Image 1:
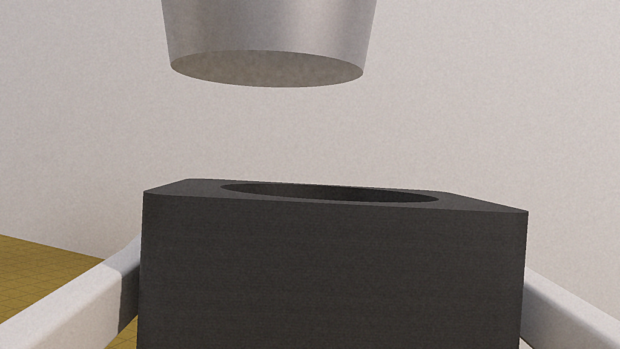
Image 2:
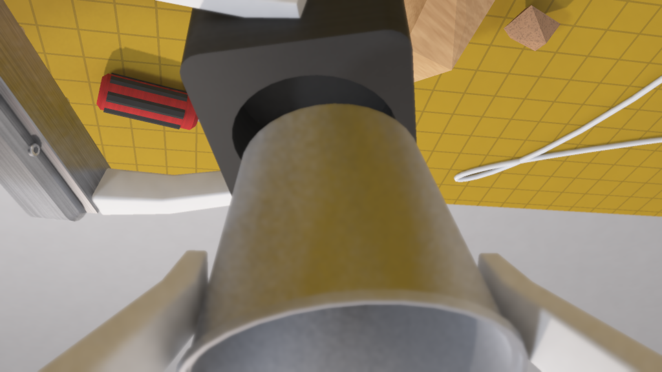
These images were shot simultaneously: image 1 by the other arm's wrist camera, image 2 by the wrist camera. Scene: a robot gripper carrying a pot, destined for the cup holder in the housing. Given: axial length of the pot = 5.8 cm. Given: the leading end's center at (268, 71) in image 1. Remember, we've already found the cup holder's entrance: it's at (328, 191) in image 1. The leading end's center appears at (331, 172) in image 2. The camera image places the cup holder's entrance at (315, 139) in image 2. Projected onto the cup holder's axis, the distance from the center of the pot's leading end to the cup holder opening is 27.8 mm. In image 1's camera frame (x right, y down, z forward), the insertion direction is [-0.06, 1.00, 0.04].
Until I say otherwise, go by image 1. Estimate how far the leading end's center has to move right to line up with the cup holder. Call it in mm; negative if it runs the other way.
16
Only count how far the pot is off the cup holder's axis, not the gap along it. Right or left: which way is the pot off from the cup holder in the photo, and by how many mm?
Left, 16 mm
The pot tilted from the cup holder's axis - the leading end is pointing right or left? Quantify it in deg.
right, 1.8°
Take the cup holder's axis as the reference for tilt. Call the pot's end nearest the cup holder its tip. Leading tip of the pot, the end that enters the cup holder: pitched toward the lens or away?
Toward the lens
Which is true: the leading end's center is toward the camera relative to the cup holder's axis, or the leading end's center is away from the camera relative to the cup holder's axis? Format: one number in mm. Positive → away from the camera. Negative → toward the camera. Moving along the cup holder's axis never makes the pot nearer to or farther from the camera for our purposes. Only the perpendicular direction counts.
6
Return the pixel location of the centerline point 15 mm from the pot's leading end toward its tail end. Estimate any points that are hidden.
(269, 9)
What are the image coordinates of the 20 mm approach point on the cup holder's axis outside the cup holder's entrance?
(333, 106)
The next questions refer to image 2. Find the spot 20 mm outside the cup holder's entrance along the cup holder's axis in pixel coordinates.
(316, 189)
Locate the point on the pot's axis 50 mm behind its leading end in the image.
(348, 353)
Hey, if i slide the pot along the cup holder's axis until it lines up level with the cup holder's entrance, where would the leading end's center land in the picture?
(328, 98)
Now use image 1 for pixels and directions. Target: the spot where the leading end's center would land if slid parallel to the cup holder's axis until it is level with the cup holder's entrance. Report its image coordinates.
(262, 186)
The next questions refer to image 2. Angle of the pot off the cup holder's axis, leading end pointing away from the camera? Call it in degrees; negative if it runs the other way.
2.0
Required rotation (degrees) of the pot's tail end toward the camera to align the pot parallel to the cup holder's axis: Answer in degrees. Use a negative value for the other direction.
-2.0
